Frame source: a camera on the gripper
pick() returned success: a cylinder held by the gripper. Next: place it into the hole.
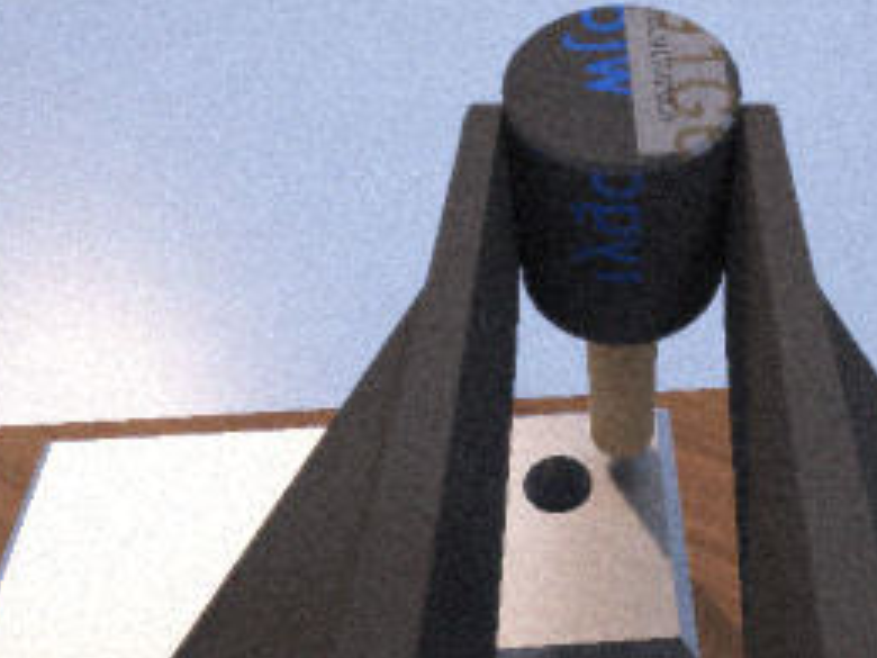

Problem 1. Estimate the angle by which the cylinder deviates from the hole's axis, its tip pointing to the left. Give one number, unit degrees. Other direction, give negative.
-1
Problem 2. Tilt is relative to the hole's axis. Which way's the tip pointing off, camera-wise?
Away from the camera.
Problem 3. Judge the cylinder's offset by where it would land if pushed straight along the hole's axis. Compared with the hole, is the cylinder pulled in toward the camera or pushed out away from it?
Pushed out
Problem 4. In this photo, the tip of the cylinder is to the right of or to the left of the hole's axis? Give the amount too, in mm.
Right, 6.4 mm
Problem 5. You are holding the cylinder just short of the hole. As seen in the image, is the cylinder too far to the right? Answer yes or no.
Yes
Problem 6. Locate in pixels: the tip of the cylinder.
(622, 429)
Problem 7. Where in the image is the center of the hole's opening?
(558, 484)
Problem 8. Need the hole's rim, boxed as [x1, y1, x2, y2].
[523, 455, 592, 513]
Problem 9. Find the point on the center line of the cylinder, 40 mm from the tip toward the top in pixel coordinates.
(621, 159)
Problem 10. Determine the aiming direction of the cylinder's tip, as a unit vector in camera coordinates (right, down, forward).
[-0.01, 0.66, 0.75]
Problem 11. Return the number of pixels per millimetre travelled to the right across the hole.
10.3
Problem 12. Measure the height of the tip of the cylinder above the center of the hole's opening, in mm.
3.0 mm
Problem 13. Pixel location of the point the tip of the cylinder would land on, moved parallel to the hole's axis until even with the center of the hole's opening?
(622, 448)
